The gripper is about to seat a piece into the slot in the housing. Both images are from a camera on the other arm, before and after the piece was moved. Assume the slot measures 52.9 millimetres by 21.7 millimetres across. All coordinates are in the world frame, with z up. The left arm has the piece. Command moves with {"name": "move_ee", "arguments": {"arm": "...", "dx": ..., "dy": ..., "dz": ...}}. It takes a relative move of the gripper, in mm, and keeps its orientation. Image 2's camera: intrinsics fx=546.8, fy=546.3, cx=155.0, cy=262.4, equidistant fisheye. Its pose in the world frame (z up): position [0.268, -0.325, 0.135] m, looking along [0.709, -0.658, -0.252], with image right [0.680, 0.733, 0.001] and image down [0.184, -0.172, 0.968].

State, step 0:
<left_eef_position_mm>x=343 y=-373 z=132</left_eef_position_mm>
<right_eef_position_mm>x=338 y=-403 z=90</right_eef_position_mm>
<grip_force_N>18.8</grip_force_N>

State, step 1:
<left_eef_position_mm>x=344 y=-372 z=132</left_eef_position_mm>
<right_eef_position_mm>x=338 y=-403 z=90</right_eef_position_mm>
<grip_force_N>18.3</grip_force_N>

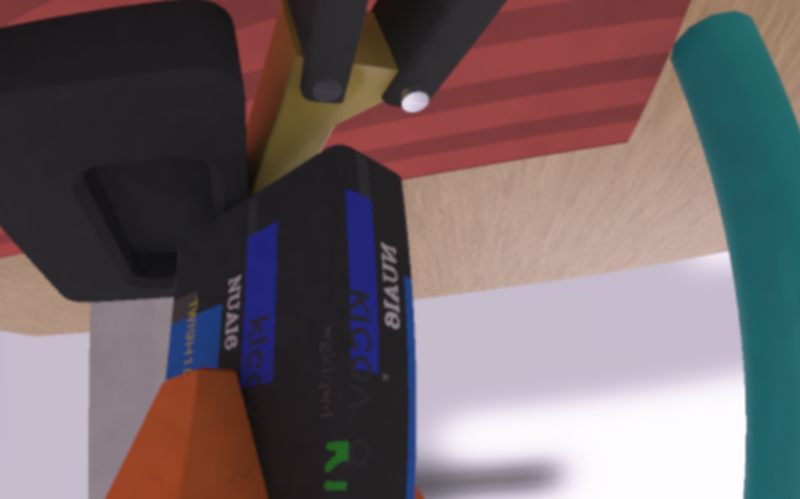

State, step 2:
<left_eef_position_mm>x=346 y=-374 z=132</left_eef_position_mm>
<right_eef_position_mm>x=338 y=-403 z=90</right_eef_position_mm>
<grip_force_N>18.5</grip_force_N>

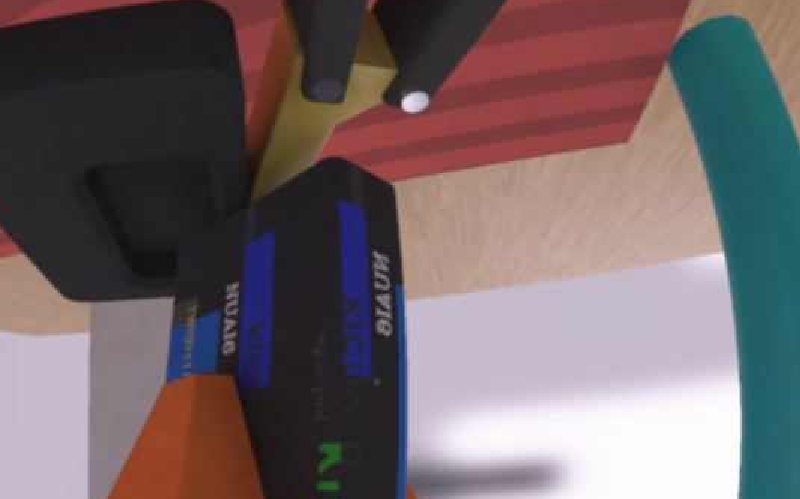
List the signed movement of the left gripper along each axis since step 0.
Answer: x=3 y=-1 z=0
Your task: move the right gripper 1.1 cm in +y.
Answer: {"name": "move_ee", "arguments": {"arm": "right", "dx": 0, "dy": 11, "dz": 0}}
